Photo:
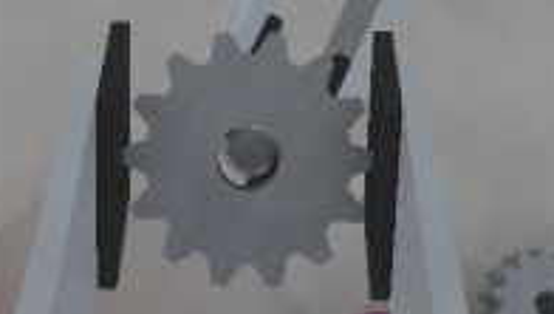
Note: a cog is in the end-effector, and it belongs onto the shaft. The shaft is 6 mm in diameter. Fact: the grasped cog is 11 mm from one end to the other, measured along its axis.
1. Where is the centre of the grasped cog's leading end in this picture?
x=248, y=155
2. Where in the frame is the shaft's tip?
x=248, y=149
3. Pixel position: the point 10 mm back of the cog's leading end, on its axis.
x=248, y=157
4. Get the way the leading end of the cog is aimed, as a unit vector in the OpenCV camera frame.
[0.03, 0.18, 0.98]
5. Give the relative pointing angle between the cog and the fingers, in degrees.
30
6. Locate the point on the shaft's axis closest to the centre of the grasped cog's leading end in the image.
x=249, y=155
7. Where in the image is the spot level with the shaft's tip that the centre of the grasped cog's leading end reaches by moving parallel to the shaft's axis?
x=247, y=148
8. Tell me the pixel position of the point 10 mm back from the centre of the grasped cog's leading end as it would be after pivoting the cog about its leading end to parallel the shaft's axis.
x=250, y=166
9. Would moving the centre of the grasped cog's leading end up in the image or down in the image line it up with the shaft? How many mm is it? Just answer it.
0 mm
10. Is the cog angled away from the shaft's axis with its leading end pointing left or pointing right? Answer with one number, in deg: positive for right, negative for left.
+1
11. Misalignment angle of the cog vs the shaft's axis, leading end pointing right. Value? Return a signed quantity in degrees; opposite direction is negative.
+1
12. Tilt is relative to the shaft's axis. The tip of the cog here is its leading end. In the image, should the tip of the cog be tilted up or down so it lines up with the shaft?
up
